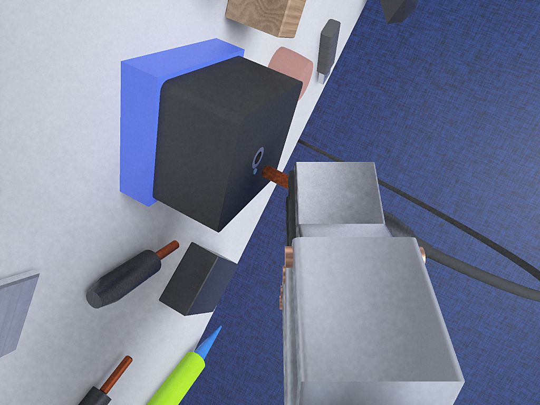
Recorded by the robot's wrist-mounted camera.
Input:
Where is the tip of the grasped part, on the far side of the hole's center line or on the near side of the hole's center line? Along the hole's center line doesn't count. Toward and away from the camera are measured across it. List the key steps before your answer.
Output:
Tip at (263, 170), hole at (257, 157)
Gap along the axis ≈ 2.9 mm
Pushed straight in, it lands at (255, 166)
Its miss has a component of 1.8 px to the far side
Scale that way ≈ 0.92 px/mm
Offset = 1.8 / 0.92 = 2.0 mm
Answer: far side
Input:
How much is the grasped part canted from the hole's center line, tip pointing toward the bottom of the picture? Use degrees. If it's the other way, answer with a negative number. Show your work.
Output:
Tip at (263, 170)
30 mm back along its center line: (351, 213)
If it were straight, that would be at (351, 212)
The difference has a component of 1.4 px toward the bottom of the picture
At about 3.38 px/mm, that's 1.4 / 3.38 = 0.4 mm
Its tail end leans asin(0.4 / 30) = 1° that way, so its tip points toward the top of the picture
Answer: -1
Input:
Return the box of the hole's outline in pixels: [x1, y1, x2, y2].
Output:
[254, 151, 261, 164]
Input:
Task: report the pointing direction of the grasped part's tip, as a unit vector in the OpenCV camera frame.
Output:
[-0.86, -0.45, 0.25]
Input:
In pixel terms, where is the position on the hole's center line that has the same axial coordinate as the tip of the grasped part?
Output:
(266, 161)
